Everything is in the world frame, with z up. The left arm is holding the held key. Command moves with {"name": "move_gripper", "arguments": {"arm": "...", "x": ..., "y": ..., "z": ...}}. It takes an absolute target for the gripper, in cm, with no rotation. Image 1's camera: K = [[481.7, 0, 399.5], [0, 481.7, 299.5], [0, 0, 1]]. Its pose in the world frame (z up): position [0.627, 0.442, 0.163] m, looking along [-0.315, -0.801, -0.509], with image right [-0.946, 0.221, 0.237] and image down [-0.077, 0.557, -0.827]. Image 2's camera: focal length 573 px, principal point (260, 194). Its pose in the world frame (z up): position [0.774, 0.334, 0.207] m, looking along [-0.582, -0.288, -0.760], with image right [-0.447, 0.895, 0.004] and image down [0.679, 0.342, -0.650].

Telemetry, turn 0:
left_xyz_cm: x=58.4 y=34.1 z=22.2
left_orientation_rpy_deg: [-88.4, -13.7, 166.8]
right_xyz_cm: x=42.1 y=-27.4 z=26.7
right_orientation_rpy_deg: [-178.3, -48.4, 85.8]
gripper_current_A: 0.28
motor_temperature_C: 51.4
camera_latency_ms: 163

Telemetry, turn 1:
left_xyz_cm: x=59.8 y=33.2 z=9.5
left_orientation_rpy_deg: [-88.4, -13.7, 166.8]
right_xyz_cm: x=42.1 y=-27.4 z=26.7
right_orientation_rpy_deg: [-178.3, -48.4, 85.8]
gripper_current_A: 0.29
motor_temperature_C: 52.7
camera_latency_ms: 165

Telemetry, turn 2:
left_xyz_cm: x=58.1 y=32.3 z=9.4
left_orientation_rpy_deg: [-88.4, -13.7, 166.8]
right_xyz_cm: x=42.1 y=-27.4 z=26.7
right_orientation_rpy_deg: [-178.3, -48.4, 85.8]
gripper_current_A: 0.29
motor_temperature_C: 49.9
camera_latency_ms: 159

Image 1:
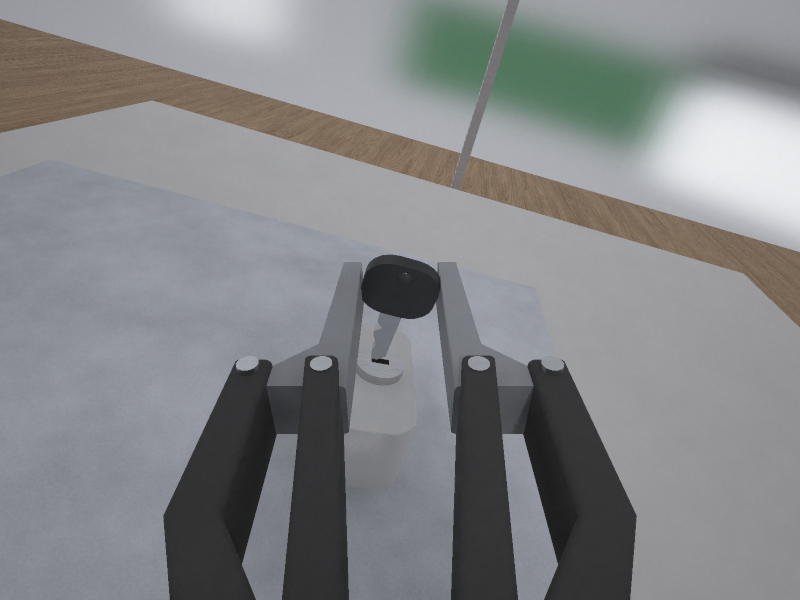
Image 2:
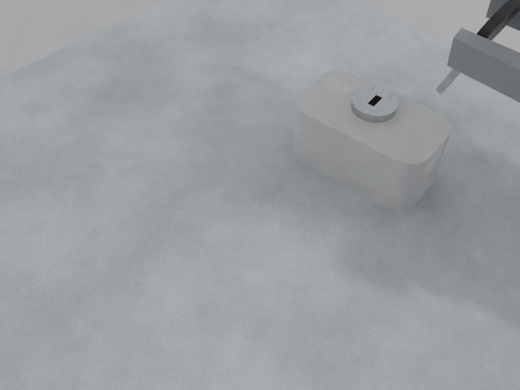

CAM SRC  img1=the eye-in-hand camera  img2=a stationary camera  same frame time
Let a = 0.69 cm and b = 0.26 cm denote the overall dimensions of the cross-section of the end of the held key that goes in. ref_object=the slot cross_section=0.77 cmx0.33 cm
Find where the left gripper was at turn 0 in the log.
x=58.4 y=34.1 z=22.2
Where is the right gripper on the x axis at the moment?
42.1
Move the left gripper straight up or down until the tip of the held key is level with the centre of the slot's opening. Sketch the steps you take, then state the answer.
Now at x=58.1 y=32.3 z=9.4
Move by x=0.0 y=0.0 z=-2.5
x: 58.1 + 0.0 = 58.1
y: 32.3 + 0.0 = 32.3
z: 9.4 - 2.5 = 6.9
Final answer: {"name": "move_gripper", "arguments": {"arm": "left", "x": 58.1, "y": 32.3, "z": 6.9}}
